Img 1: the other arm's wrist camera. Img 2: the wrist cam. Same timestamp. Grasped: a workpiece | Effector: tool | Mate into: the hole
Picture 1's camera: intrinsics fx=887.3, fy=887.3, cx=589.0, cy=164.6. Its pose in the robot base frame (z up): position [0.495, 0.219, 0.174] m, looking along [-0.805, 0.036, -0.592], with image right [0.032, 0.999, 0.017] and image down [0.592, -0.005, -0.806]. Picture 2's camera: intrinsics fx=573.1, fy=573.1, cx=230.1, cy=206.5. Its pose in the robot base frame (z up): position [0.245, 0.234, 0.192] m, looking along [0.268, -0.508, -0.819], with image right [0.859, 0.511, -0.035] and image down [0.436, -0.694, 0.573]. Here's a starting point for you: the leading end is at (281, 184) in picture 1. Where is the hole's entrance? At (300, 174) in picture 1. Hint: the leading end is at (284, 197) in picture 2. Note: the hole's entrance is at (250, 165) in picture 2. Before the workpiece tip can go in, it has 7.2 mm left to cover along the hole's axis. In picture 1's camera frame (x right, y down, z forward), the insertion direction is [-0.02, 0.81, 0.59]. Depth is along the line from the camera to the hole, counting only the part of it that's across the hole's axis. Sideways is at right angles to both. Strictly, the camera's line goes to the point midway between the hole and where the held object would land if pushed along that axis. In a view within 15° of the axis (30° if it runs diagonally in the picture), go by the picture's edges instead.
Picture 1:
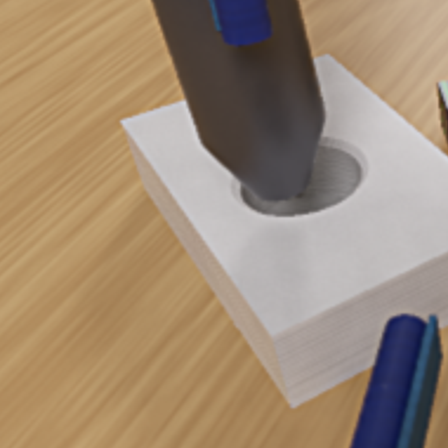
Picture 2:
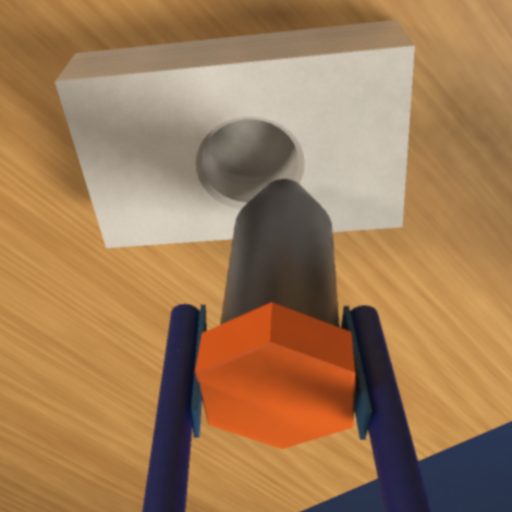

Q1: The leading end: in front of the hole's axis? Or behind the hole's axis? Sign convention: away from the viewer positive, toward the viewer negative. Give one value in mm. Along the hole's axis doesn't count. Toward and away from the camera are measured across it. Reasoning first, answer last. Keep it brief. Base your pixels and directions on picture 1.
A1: Picture 1: leading end at (281, 184), hole at (300, 174)
Picture 2: leading end at (284, 197), hole at (250, 165)
Let g be the gap along the axis, d the offset away from picture 1's camera, and s the offset to the right in picture 1
s ≈ -5.3 mm
In picture 1 it looks -1.6 mm out along the axis: 0.82 g + 0.58 d + 0.01 s = -1.6
In picture 2 it looks 11.6 mm across the axis (right is positive): -0.98 d + 0.19 s = 11.6
Solving: g = 7.2 mm, d = -12.9 mm
Answer: -12.9

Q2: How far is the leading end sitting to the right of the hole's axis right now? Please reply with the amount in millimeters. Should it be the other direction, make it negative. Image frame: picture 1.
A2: -5.3

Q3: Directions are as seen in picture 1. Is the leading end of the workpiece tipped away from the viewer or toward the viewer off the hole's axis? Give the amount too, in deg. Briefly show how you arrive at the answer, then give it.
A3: If it were straight, the workpiece would be seen about 54° from end-on
It's seen about 58° from end-on
Its rear end leans 58 - 54 = 4° away from the viewer, so its leading end points toward the viewer
Answer: 4 deg toward

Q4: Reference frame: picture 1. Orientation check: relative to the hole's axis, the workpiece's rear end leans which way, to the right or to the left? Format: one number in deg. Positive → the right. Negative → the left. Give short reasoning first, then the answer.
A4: Leading end at (281, 184)
30 mm back along its center line: (251, 82)
If it were straight, that would be at (257, 84)
The difference has a component of 5.7 px to the left
At about 4.43 px/mm, that's 5.7 / 4.43 = 1.3 mm
Its rear end leans asin(1.3 / 30) = 2° that way, so its leading end points to the right
Answer: -2
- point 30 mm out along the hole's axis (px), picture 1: (280, 80)
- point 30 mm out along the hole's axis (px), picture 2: (249, 218)
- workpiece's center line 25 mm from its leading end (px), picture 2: (282, 245)
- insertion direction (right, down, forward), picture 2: [0.04, -0.57, 0.82]
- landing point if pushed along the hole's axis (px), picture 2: (283, 185)
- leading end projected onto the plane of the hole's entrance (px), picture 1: (286, 205)

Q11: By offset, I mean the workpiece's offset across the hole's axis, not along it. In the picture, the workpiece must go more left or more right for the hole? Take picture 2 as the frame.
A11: More left

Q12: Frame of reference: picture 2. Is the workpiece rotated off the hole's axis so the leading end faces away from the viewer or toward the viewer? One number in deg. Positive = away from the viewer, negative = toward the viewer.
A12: -2

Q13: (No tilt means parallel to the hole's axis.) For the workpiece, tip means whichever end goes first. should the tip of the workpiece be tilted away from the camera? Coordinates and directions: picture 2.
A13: yes
